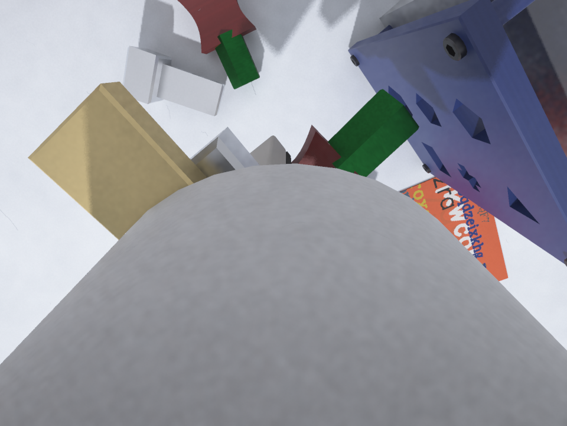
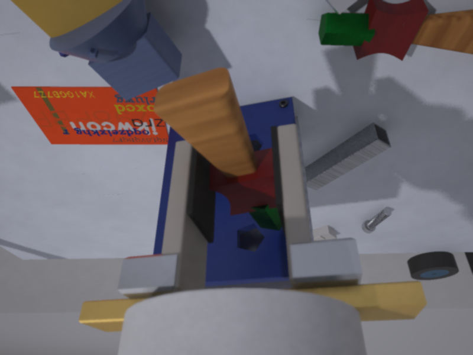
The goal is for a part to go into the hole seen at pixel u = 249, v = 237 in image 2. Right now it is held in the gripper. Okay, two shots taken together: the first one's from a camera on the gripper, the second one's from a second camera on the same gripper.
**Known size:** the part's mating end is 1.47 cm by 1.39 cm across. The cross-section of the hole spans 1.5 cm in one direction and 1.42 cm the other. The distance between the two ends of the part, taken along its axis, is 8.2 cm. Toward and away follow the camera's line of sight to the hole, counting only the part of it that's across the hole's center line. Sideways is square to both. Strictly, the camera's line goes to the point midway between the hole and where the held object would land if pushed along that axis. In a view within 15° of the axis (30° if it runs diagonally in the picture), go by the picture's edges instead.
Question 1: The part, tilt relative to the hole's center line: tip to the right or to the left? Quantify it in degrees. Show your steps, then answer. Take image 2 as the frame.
Tip at (273, 217)
50 mm back along its center line: (234, 156)
If it were straight, that would be at (250, 153)
The difference has a component of 16.5 px to the left
At about 2.95 px/mm, that's 16.5 / 2.95 = 5.6 mm
Its tail end leans asin(5.6 / 50) = 6° that way, so its tip points to the right
=> 6 degrees right

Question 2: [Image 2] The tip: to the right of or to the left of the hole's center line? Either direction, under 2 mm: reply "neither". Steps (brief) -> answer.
Tip at (273, 217), hole at (249, 237)
Gap along the axis ≈ 12.0 mm
Pushed straight in, it lands at (277, 228)
Its miss has a component of 29.4 px to the right
Scale that way ≈ 2.06 px/mm
Offset = 29.4 / 2.06 = 14.3 mm
=> Right
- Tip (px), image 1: (400, 108)
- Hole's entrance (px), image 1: (470, 122)
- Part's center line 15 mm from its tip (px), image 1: (358, 148)
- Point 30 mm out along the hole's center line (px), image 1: (375, 190)
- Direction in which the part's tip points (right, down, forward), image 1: [0.70, -0.67, -0.27]
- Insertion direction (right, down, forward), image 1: [0.77, -0.59, -0.24]
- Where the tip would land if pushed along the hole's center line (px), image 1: (439, 78)
